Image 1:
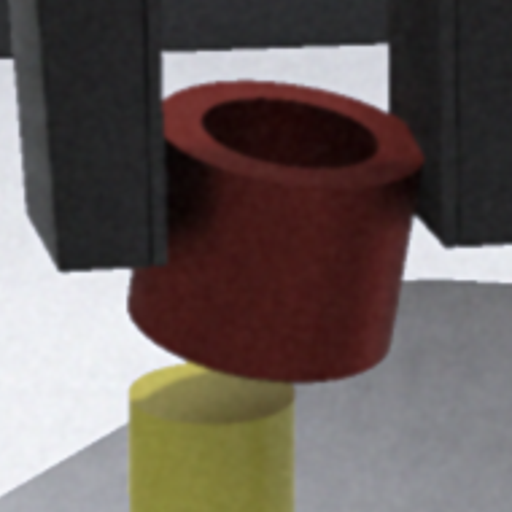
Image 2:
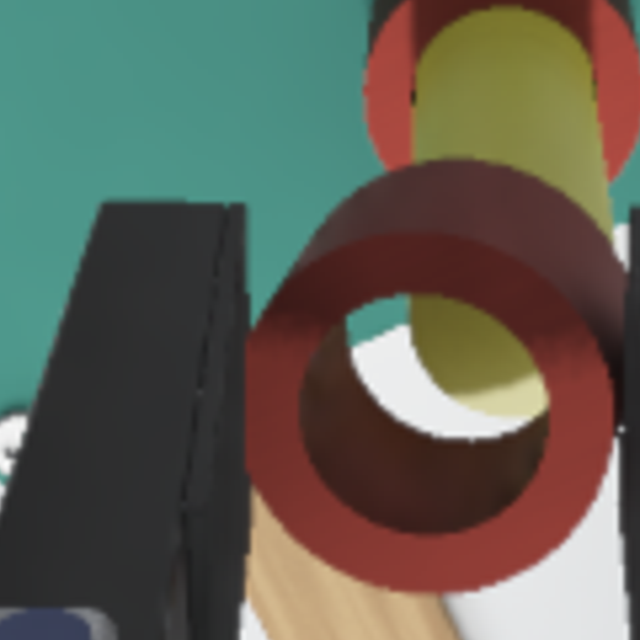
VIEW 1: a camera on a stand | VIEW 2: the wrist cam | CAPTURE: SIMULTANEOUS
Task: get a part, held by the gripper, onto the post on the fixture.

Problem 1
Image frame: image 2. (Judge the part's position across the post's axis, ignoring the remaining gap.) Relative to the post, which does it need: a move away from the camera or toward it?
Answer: away

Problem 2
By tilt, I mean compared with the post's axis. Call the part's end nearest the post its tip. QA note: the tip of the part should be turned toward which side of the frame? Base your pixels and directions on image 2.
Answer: Left

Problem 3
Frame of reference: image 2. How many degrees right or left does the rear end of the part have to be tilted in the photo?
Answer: 7.5° right.

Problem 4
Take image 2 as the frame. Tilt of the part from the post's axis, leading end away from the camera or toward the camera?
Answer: away

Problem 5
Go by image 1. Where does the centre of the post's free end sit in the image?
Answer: (211, 392)

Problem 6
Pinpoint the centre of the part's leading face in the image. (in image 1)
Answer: (257, 325)

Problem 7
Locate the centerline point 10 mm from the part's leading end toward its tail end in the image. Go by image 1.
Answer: (275, 218)

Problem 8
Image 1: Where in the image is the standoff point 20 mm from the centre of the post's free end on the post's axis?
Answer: (210, 172)

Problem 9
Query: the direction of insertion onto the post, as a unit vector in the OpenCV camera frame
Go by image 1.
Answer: [0.05, 0.94, 0.33]

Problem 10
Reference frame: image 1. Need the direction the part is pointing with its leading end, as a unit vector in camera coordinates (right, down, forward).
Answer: [-0.09, 0.91, 0.40]

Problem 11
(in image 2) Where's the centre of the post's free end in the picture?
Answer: (516, 319)

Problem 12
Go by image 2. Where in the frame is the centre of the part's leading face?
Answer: (462, 328)

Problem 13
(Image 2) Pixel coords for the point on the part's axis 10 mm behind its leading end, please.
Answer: (441, 376)

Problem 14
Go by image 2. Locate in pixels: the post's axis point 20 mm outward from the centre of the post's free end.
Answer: (523, 442)

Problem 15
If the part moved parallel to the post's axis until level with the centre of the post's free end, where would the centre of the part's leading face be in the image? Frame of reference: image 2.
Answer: (461, 290)

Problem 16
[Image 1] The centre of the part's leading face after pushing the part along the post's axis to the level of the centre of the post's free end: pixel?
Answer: (257, 398)
